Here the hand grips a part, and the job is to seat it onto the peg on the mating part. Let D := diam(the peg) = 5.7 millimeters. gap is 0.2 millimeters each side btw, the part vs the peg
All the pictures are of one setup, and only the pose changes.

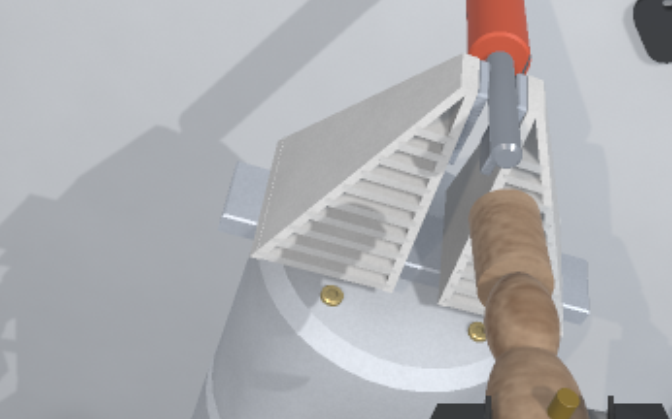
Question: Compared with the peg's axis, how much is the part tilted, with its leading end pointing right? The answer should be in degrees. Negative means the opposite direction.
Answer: -3

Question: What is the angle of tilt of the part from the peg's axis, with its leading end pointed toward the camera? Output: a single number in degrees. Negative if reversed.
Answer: -1

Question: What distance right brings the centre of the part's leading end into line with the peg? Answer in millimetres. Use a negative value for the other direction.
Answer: 1.1
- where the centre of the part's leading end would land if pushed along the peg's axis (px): [500, 160]

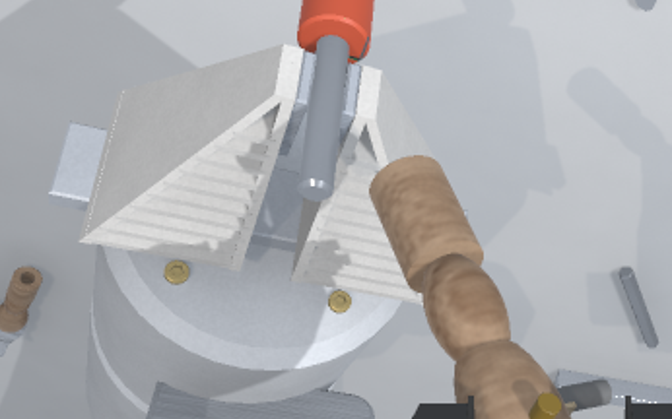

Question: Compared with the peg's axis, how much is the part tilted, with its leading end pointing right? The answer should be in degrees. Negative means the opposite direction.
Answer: -21

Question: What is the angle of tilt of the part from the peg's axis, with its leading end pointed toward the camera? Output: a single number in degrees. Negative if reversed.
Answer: -7

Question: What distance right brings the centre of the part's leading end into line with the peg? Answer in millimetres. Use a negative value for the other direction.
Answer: -13.9
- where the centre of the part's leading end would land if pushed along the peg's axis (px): [406, 169]

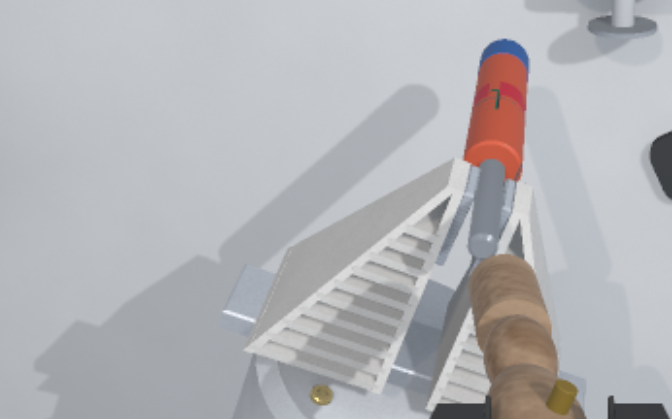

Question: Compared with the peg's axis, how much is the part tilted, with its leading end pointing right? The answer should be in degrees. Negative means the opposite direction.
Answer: -8

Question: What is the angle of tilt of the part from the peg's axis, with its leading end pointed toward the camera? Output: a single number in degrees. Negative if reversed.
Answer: -7

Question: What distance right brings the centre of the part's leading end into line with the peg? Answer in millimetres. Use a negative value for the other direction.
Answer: -4.2
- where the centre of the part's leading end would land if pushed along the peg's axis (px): [505, 250]

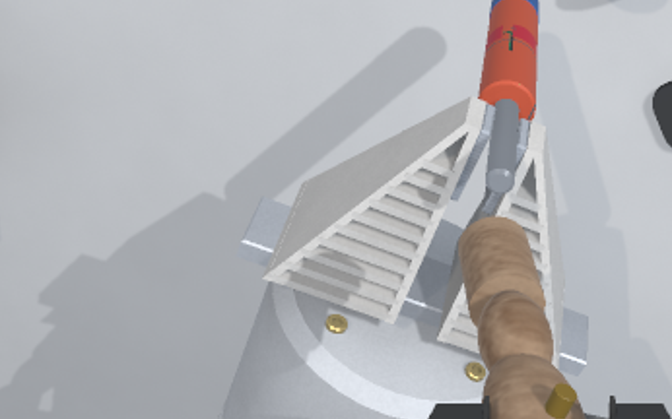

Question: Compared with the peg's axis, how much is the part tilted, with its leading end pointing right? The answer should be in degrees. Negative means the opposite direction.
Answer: -10

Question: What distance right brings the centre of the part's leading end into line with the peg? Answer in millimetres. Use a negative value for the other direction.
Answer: 0.2
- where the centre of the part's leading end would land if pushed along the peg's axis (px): [499, 177]

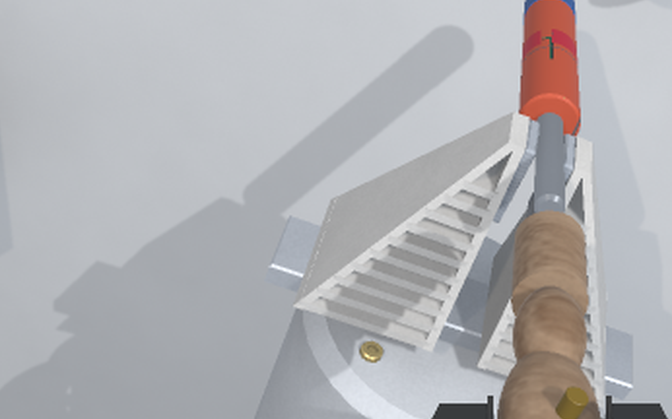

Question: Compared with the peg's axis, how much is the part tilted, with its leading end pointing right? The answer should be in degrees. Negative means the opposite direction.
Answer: 0

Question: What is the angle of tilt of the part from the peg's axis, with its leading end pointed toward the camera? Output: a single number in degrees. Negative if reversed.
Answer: 0

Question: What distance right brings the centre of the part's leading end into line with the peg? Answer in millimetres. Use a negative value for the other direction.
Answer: 0.0
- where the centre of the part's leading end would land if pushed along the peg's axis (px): [549, 209]

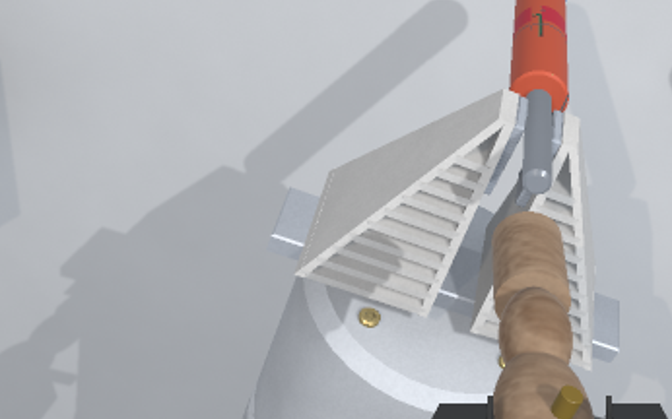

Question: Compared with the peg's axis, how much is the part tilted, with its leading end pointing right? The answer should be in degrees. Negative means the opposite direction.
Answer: -4

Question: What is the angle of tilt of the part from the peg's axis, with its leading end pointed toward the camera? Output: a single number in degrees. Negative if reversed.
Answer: -3

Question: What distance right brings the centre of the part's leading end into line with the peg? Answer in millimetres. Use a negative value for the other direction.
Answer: 1.6
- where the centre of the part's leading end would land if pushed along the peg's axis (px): [528, 177]

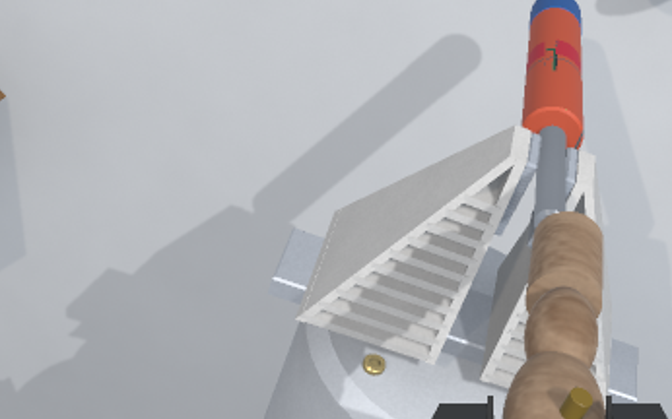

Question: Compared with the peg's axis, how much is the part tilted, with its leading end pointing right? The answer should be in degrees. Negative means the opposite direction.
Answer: 2

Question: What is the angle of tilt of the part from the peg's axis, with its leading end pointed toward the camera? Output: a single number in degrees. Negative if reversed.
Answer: 0

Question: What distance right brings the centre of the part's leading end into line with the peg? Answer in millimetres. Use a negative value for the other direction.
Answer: -3.3
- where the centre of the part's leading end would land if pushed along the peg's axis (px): [568, 218]

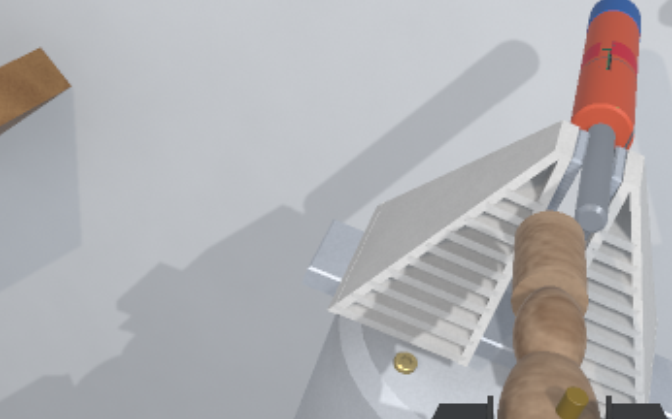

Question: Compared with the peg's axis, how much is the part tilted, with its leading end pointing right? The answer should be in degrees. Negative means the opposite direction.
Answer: -6

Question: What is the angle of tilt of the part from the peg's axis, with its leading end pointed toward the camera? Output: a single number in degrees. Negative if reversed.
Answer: 1

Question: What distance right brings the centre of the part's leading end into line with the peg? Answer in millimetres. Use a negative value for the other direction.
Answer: 6.4
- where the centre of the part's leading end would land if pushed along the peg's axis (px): [550, 236]
